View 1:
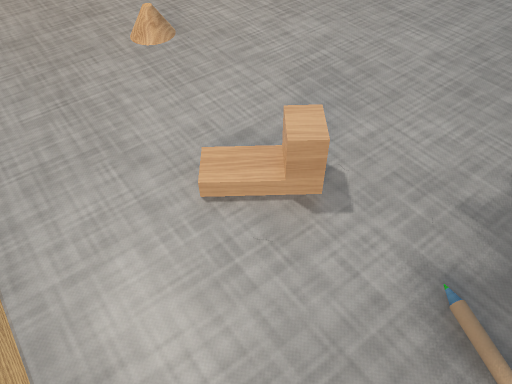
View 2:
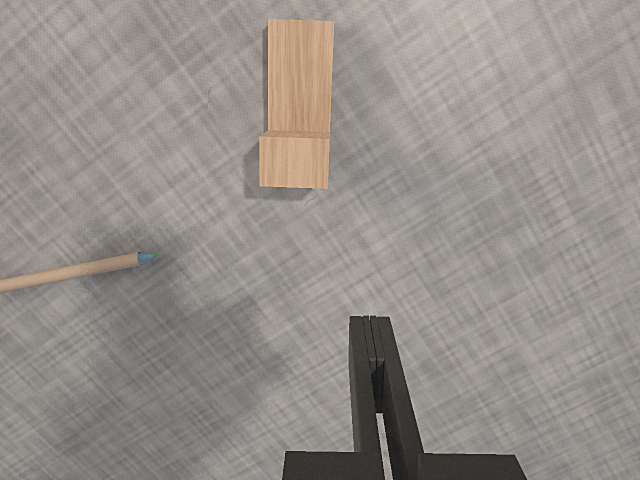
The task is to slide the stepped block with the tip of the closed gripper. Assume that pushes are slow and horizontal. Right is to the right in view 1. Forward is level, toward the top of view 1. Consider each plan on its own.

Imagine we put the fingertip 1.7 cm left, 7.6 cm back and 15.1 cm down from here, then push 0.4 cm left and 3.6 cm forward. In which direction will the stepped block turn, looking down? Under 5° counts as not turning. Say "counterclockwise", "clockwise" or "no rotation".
counterclockwise

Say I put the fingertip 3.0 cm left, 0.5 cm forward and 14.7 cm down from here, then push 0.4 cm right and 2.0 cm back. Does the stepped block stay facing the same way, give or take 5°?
No.

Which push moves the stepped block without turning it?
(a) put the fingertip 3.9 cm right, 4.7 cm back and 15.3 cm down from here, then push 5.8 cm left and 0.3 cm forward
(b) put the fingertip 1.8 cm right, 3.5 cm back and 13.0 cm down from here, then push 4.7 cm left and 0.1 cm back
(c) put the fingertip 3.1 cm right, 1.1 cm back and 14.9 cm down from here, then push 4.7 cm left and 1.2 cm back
(c)
